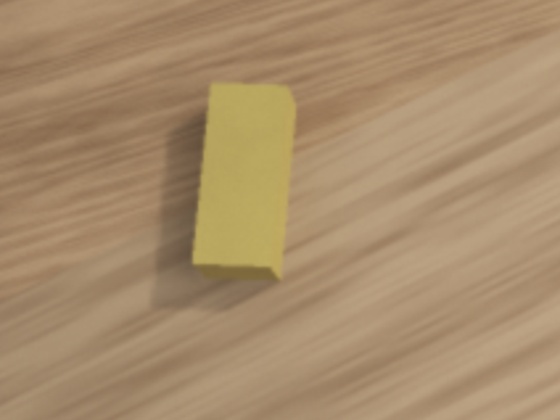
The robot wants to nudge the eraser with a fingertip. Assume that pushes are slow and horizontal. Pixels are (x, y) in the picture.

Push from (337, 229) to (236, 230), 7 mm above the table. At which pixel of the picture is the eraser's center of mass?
(245, 181)

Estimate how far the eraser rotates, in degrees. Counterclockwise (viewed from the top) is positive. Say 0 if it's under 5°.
-28
